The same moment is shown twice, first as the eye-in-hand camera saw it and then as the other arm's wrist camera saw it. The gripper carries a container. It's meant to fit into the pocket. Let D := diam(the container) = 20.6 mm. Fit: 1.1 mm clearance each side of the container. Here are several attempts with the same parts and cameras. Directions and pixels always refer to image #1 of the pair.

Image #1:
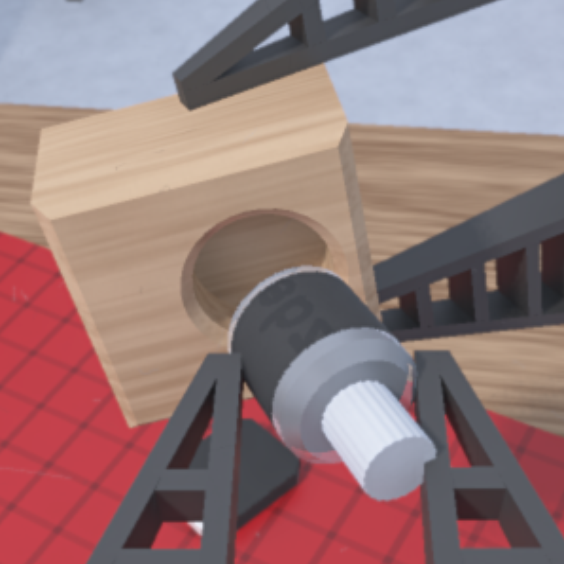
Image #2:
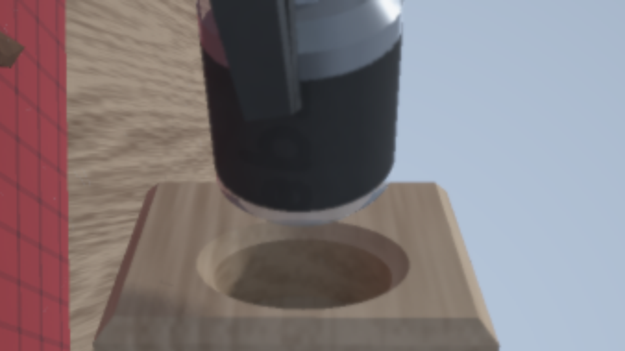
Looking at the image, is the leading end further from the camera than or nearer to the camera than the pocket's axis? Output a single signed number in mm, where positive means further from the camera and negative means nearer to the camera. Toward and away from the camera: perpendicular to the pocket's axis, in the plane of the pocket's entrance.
-0.2
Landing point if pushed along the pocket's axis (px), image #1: (278, 281)
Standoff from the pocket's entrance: 11.0 mm

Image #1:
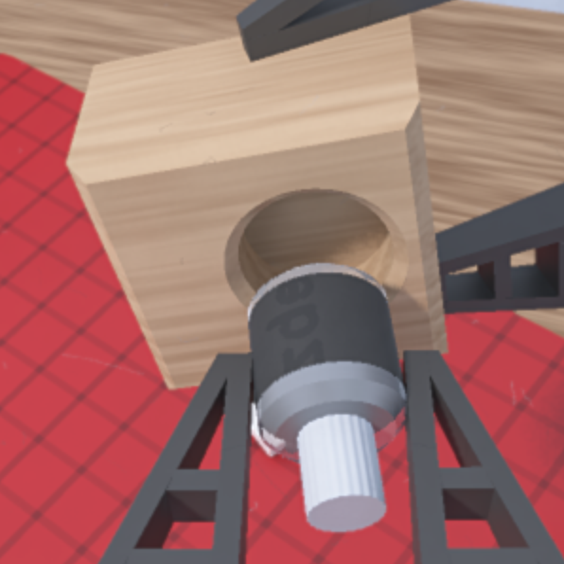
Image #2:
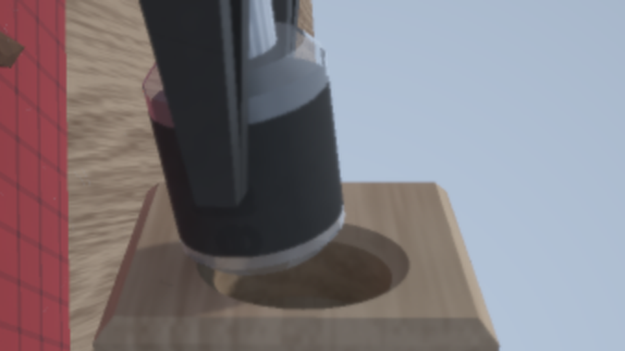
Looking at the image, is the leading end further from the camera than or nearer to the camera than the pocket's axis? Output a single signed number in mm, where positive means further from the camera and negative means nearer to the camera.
4.9
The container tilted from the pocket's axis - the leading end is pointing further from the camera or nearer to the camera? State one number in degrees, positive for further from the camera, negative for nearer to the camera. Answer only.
-8
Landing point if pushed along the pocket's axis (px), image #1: (316, 291)
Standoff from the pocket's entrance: 2.3 mm

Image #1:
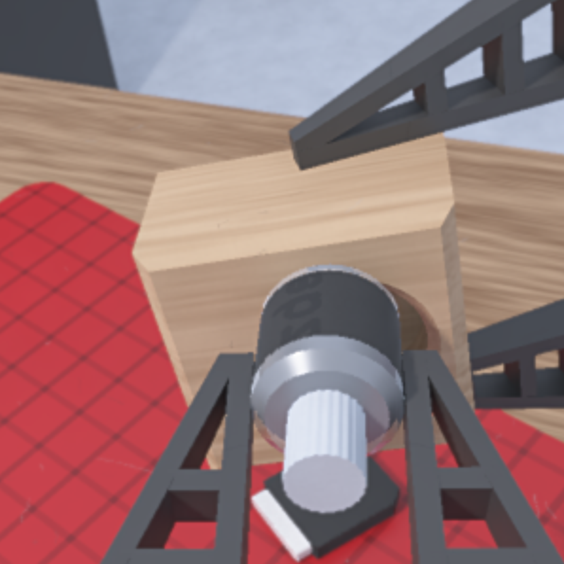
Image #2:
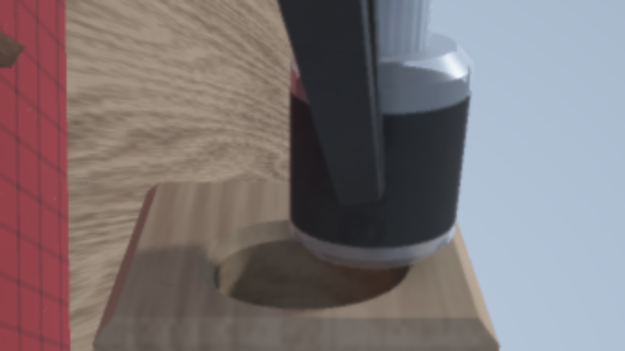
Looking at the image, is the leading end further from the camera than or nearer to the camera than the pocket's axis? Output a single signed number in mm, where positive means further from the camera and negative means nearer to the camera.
-8.0
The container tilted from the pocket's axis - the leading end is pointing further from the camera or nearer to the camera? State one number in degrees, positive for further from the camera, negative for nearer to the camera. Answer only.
0
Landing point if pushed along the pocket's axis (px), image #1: (330, 310)
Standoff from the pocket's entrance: 1.6 mm

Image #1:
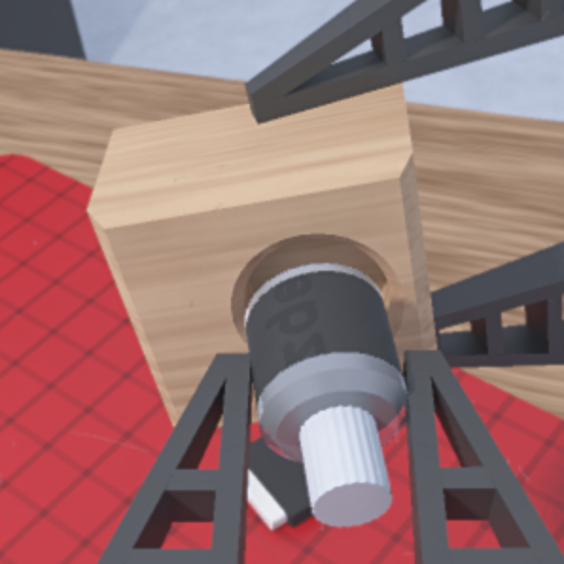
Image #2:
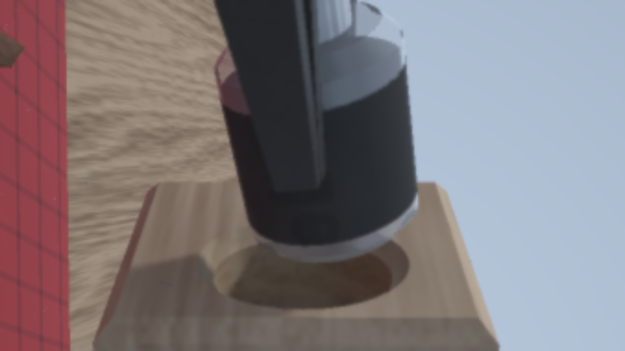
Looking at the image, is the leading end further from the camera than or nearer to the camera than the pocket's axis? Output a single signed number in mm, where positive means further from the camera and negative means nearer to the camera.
-3.9
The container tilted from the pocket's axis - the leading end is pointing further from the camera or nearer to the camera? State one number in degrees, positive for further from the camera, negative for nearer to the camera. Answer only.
-9
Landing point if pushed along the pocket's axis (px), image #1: (312, 288)
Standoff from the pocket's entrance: 4.7 mm

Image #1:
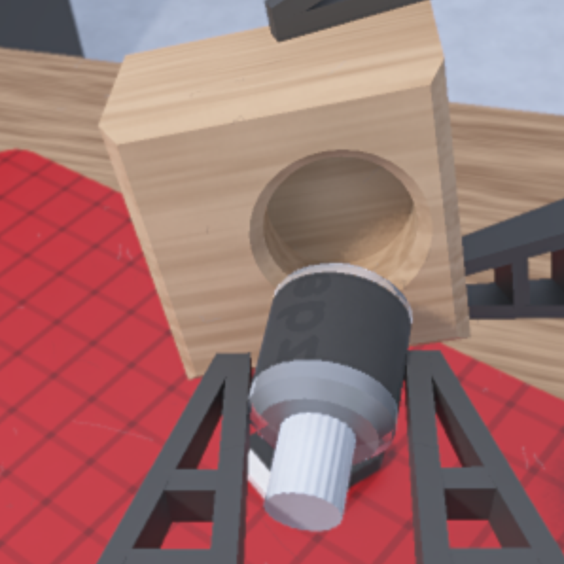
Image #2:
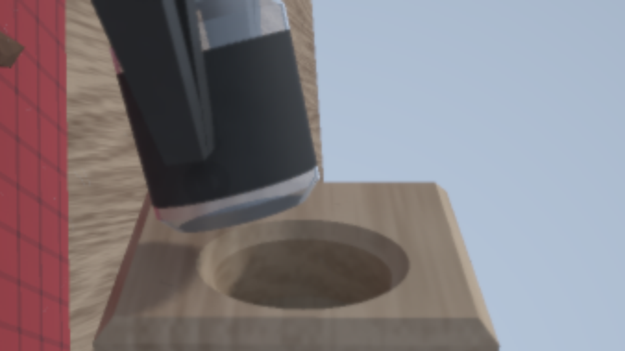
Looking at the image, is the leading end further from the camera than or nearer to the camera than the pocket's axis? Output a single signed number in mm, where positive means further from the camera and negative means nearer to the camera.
7.7
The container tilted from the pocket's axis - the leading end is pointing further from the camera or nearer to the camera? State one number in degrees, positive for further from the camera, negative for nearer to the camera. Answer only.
-15
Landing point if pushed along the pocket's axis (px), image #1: (343, 280)
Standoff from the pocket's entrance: 5.9 mm

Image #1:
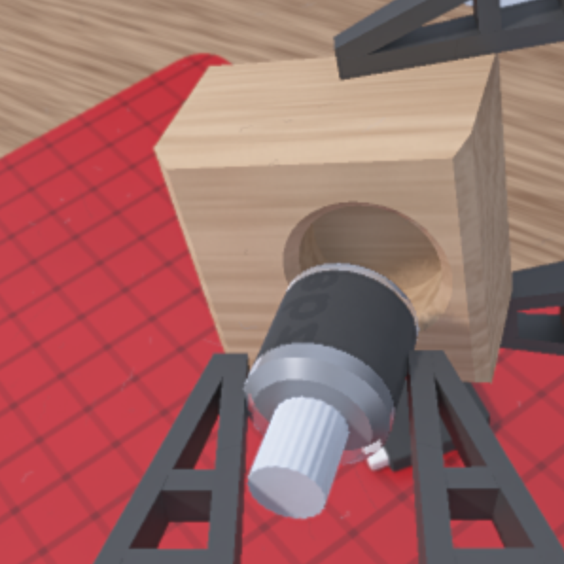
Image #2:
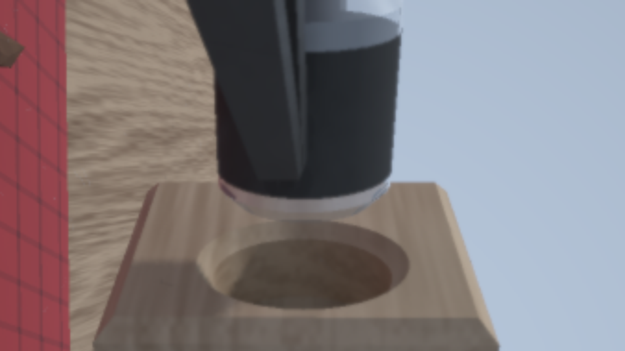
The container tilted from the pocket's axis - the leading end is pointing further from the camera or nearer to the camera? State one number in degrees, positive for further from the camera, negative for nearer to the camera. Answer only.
0
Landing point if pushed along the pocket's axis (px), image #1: (366, 276)
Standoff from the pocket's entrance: 8.4 mm
